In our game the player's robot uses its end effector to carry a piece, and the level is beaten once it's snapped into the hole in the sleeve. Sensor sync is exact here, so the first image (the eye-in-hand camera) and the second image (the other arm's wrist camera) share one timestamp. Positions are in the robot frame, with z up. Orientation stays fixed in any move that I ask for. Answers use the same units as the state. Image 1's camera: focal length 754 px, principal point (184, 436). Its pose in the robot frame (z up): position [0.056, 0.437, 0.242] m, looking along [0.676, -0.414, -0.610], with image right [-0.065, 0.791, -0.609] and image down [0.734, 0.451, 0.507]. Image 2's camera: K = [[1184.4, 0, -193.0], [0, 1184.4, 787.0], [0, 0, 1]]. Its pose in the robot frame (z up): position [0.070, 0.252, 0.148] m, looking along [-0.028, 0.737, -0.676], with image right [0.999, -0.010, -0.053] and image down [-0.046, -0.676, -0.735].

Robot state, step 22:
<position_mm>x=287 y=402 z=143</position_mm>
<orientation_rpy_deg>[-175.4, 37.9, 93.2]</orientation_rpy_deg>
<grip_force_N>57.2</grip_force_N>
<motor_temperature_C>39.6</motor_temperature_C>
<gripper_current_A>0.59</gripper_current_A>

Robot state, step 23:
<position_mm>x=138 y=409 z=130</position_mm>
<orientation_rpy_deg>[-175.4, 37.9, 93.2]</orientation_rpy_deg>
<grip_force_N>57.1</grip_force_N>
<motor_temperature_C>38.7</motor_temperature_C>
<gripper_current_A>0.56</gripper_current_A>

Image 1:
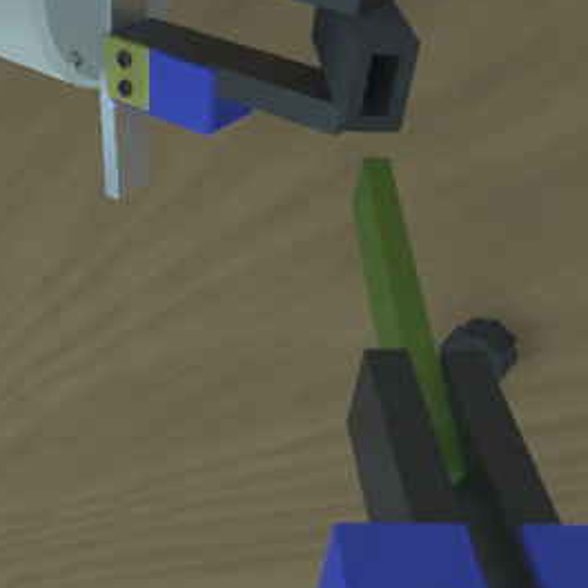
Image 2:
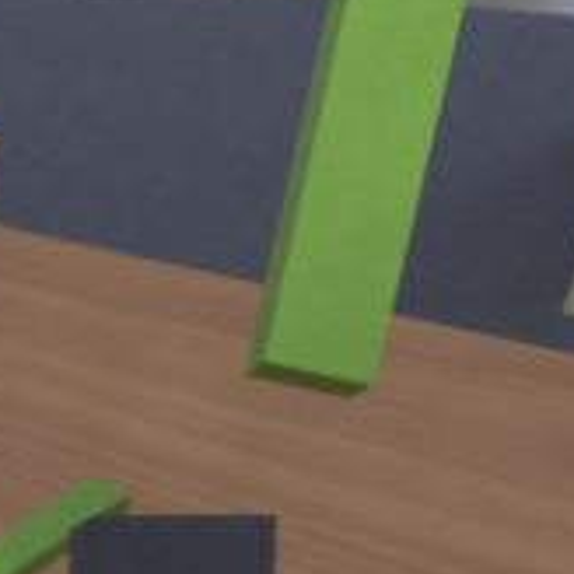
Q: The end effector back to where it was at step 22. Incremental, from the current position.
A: x=149 y=-7 z=13
